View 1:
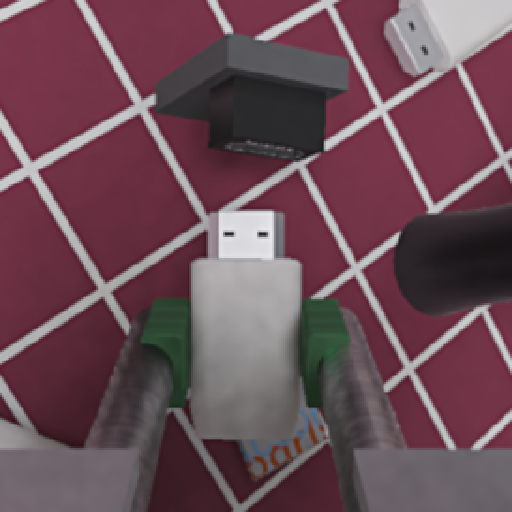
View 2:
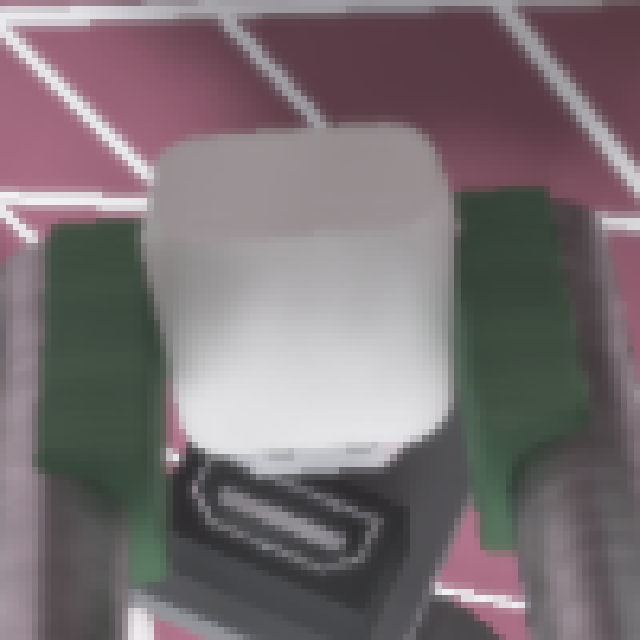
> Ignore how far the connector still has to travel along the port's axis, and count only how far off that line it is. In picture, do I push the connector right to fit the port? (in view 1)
Yes
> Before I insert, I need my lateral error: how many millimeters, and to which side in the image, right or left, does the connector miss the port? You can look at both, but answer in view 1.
3.5 mm, left
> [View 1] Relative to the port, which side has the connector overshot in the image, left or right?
Left
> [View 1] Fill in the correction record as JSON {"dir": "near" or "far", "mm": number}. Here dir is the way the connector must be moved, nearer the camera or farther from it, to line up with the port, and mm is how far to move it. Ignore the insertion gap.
{"dir": "near", "mm": 1.6}
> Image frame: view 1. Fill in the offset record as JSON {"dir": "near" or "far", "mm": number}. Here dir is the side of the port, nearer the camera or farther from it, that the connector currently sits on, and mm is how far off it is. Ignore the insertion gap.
{"dir": "far", "mm": 1.6}
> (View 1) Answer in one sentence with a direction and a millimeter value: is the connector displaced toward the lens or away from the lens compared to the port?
It is displaced 1.6 mm away from the lens.
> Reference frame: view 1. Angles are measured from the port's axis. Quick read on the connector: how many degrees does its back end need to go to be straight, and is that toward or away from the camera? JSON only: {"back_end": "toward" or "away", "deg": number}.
{"back_end": "toward", "deg": 2}
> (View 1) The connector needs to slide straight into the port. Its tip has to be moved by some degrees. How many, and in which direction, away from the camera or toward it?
2 degrees, away from the camera.
